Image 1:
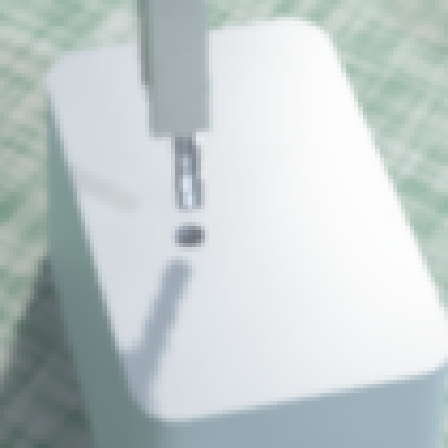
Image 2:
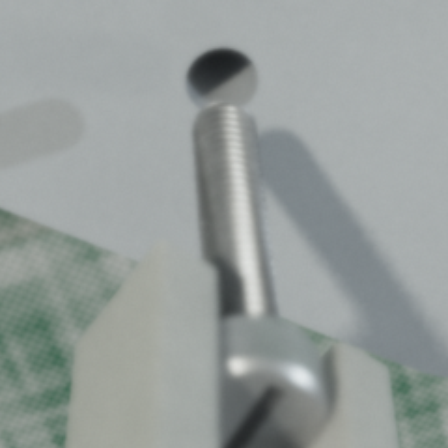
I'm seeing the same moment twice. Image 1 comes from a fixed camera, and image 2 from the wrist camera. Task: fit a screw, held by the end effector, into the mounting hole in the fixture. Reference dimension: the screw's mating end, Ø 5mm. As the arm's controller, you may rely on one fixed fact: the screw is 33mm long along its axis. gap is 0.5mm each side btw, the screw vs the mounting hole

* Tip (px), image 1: (189, 203)
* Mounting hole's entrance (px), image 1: (189, 236)
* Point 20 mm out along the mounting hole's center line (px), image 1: (192, 156)
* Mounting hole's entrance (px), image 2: (221, 81)
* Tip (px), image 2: (224, 127)
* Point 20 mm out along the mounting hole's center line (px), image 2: (249, 218)
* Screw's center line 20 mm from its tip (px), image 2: (239, 288)
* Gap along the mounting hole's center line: 8 mm
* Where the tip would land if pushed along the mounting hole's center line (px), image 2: (214, 77)
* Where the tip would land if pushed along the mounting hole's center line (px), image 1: (188, 233)
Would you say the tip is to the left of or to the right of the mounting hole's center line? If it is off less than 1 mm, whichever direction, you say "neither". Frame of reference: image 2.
neither
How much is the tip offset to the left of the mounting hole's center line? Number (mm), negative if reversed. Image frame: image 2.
1
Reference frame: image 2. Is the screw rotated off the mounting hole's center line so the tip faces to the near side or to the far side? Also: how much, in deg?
2.0° to the near side
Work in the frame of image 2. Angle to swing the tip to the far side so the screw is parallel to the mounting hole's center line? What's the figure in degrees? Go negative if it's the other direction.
2.0
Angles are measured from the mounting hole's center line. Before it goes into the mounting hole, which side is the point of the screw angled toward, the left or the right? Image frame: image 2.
It's angled toward the right.
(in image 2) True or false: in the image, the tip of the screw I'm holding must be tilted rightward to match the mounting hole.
False
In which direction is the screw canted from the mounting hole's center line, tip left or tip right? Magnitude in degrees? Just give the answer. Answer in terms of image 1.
3.7° right
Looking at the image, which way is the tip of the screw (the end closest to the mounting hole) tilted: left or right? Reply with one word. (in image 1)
right
